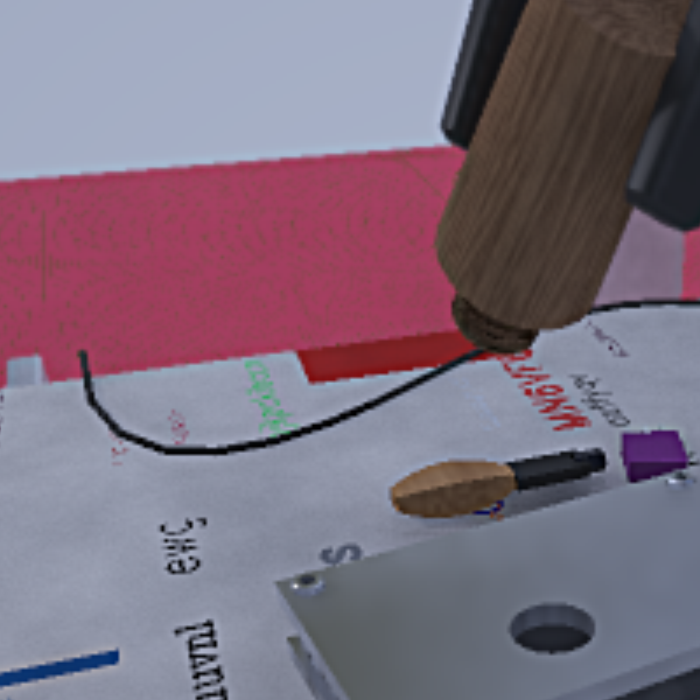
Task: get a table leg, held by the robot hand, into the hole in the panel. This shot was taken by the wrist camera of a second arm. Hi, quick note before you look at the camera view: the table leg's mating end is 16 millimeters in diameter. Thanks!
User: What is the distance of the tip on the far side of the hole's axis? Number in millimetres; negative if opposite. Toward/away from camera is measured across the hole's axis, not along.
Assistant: 16.3
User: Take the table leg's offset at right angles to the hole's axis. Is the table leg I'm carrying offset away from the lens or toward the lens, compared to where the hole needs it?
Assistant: It's offset away from the lens.
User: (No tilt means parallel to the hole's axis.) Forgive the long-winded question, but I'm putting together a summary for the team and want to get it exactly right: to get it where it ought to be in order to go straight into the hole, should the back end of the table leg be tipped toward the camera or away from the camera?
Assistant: Away
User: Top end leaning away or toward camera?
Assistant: toward
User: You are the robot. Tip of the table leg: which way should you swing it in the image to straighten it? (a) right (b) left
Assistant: a
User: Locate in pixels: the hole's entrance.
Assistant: (552, 627)
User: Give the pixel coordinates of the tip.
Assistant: (494, 321)
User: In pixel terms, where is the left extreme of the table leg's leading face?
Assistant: (453, 312)
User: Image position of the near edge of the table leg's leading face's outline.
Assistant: (488, 352)
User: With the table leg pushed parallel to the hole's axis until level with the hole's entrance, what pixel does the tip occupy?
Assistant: (507, 583)
